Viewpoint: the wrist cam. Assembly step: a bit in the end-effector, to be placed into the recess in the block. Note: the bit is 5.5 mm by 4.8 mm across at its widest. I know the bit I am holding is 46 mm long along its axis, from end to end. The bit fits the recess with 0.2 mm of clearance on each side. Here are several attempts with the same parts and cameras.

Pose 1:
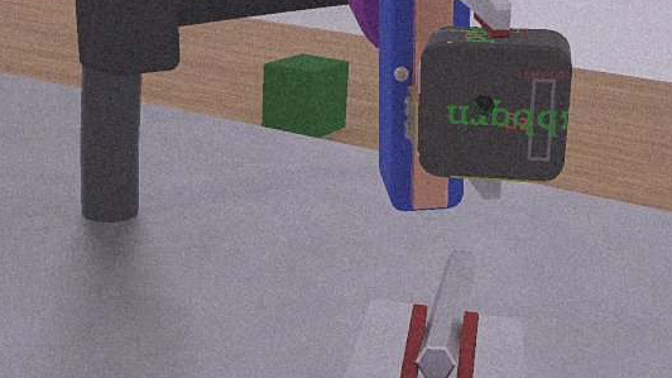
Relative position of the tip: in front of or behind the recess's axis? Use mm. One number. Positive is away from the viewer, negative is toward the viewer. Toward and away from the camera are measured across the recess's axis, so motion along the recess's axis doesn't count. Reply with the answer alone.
5.3
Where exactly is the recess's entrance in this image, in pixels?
[483, 105]
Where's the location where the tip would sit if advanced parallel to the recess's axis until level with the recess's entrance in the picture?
[483, 126]

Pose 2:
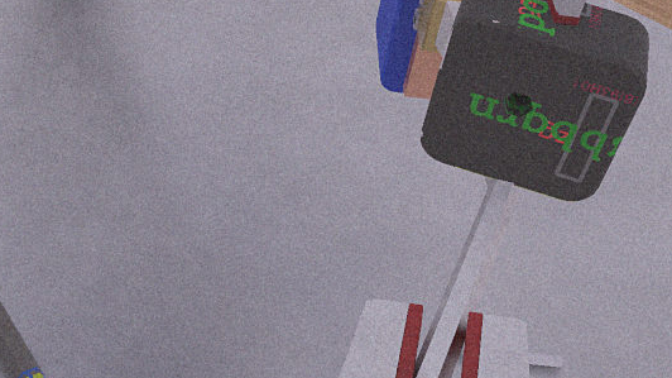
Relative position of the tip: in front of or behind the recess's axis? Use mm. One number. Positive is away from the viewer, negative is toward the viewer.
1.9
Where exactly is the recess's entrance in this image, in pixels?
[518, 105]
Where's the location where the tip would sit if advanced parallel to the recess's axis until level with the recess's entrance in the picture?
[521, 114]

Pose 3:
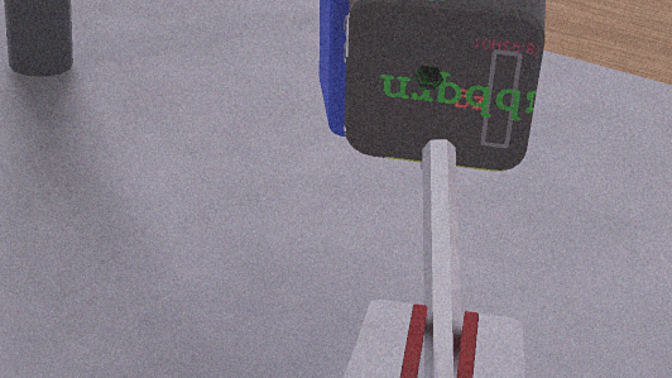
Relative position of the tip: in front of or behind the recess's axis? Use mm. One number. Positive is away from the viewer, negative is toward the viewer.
-1.9
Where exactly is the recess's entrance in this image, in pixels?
[428, 78]
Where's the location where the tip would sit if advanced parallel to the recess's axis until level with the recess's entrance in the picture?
[452, 73]

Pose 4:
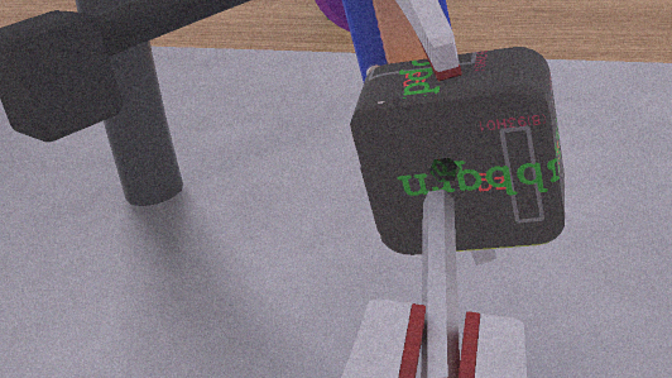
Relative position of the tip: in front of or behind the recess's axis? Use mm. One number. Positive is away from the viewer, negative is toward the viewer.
-1.3
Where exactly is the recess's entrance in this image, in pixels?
[444, 170]
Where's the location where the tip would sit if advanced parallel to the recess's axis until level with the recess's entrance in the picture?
[444, 164]

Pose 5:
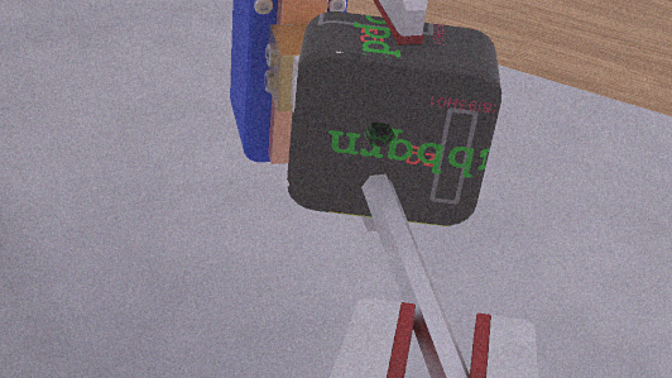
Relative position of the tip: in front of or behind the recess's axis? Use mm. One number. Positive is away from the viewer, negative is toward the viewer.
2.1
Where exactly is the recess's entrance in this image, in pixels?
[379, 134]
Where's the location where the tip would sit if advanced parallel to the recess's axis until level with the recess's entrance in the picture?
[379, 144]

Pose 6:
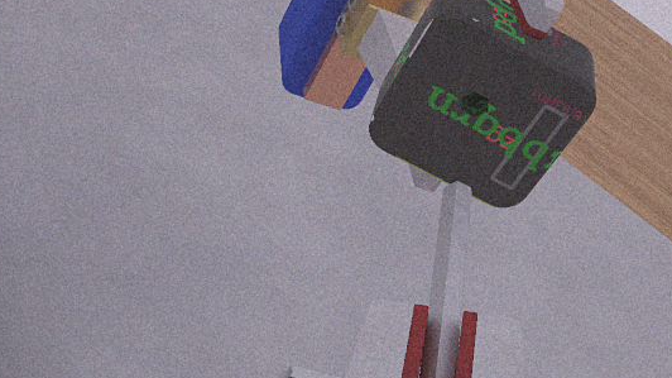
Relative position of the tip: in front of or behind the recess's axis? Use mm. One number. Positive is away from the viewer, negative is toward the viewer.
1.7
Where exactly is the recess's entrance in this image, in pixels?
[474, 104]
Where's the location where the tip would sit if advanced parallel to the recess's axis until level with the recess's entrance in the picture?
[469, 111]
